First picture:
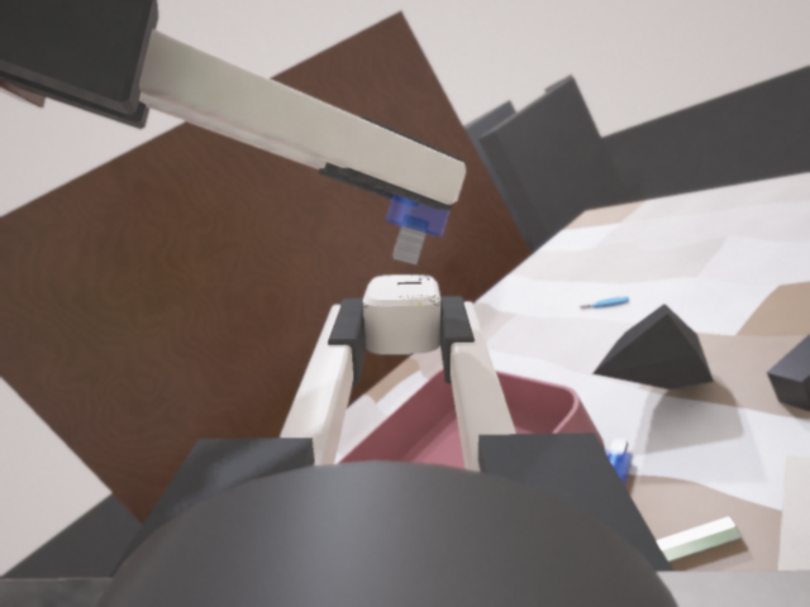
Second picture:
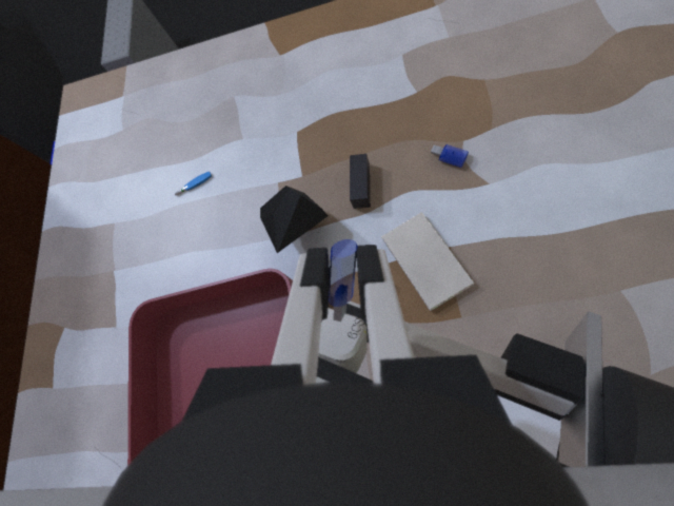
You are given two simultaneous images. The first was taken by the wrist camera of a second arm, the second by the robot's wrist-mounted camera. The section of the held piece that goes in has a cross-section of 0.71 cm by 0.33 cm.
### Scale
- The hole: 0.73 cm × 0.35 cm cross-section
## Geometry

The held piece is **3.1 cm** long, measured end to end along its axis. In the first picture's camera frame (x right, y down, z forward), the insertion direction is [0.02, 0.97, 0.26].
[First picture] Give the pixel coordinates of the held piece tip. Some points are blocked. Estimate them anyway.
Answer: [404, 260]
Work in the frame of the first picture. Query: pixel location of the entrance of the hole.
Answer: [409, 283]
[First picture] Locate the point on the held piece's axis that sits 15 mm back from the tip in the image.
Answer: [418, 211]
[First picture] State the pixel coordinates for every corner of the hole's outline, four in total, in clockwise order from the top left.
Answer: [398, 282], [420, 281], [420, 284], [398, 284]
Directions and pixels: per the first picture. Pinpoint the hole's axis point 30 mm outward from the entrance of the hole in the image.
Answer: [407, 188]
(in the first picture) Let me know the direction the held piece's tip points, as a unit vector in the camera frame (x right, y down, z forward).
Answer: [-0.28, 0.93, 0.24]
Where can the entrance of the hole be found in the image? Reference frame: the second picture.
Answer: [317, 320]
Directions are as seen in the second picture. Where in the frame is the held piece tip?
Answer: [339, 316]
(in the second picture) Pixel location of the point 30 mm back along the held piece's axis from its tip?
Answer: [344, 249]
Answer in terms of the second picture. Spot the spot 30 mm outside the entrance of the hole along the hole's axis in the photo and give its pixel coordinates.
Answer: [309, 271]
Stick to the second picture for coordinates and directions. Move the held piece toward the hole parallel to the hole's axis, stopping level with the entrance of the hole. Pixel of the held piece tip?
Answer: [341, 331]
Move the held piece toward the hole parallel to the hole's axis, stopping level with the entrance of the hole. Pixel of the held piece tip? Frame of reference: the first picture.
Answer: [405, 292]
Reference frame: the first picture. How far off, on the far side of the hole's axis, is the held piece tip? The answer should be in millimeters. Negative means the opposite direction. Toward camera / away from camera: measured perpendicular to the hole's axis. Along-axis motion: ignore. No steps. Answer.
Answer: -12.0
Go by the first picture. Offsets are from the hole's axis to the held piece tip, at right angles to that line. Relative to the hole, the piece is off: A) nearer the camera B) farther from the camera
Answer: A
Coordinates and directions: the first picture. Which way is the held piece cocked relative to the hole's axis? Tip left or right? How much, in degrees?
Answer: Left, 18°
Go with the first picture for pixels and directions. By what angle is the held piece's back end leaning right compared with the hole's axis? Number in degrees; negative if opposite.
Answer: 18
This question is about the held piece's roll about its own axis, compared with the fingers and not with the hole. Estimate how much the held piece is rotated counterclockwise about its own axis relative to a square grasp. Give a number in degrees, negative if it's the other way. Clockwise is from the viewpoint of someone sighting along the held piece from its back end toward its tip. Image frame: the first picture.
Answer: -17
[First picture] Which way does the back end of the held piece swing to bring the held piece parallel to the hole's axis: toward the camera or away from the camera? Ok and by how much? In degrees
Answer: 0°
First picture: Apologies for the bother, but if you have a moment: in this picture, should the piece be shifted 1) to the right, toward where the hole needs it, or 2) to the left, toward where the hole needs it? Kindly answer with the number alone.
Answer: 1
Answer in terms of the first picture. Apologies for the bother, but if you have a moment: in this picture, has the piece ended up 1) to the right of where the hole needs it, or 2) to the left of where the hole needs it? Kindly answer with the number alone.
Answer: 2
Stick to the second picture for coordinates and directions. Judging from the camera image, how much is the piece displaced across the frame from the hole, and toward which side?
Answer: 9.5 mm toward the right
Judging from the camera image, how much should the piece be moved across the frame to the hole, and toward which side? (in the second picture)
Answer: 9.5 mm toward the left
